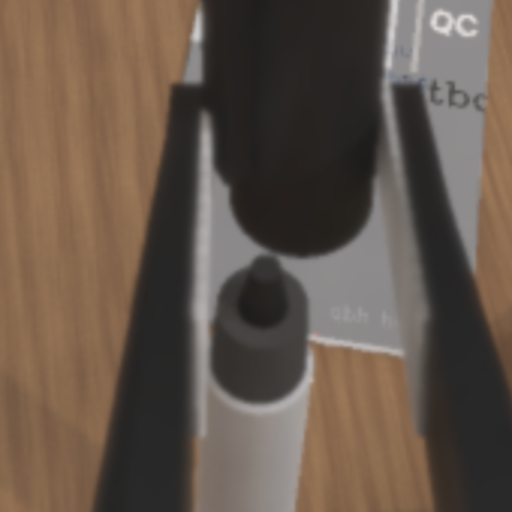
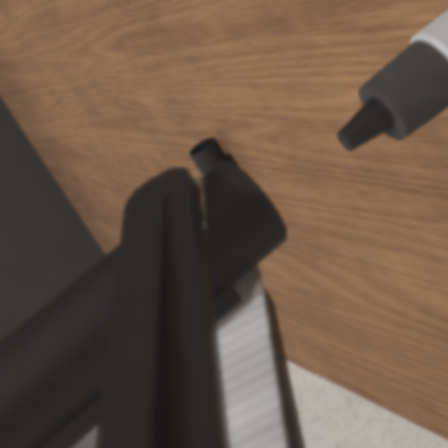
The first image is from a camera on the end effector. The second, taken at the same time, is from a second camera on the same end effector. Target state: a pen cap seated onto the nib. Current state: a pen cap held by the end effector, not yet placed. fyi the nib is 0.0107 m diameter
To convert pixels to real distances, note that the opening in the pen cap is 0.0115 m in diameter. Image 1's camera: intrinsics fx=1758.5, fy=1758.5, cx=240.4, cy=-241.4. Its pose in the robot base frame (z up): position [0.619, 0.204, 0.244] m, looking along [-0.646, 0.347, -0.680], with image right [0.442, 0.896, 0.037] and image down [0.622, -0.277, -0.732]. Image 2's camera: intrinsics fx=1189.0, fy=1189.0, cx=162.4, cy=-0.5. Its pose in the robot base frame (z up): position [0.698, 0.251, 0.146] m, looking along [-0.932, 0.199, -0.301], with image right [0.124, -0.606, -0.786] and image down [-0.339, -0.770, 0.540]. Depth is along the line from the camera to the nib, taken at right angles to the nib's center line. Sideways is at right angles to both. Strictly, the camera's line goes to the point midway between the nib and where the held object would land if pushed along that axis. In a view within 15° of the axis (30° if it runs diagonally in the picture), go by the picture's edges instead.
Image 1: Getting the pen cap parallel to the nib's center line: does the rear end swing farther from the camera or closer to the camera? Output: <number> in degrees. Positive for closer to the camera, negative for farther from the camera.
0

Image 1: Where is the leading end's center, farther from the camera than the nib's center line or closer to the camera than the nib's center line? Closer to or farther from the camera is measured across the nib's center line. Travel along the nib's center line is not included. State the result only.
Closer

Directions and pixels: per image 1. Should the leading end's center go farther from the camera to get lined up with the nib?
Yes

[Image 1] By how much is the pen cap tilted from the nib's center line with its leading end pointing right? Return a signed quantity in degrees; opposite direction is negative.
2

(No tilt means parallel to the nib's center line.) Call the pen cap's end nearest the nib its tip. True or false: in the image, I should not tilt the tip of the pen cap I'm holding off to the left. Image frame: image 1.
False
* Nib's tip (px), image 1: [266, 267]
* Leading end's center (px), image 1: [300, 195]
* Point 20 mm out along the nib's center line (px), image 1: [276, 153]
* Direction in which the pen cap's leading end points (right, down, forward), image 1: [0.00, 0.73, 0.68]
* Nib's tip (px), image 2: [344, 142]
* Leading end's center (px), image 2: [254, 199]
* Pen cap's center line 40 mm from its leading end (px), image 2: [17, 396]
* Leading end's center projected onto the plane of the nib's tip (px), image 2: [344, 129]
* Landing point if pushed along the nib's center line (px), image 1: [291, 288]

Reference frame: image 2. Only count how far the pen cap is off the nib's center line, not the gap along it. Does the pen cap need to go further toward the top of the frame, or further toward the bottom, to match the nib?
Further toward the bottom

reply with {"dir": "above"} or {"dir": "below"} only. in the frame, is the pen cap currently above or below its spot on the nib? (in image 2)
{"dir": "above"}
